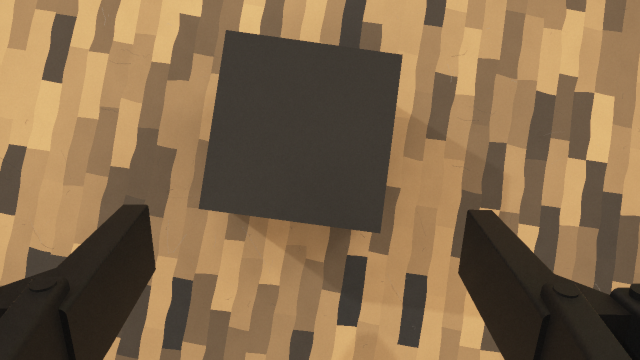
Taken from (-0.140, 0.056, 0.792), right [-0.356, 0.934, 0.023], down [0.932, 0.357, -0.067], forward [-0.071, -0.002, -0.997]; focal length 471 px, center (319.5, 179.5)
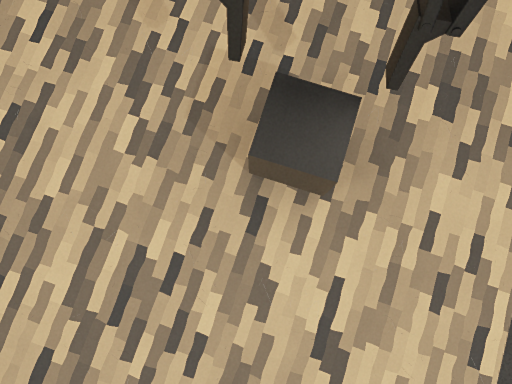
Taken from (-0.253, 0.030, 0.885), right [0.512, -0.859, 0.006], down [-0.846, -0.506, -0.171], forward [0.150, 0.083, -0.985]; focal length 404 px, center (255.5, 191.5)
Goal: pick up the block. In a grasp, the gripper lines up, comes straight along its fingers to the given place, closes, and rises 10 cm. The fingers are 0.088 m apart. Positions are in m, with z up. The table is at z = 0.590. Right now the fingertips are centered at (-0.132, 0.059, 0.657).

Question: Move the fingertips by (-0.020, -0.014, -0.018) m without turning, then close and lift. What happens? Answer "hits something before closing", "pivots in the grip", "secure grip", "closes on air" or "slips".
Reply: secure grip

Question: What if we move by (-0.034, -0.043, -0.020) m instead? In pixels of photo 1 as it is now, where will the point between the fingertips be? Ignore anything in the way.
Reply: (224, 94)

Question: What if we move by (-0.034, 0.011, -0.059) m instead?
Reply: (363, 163)
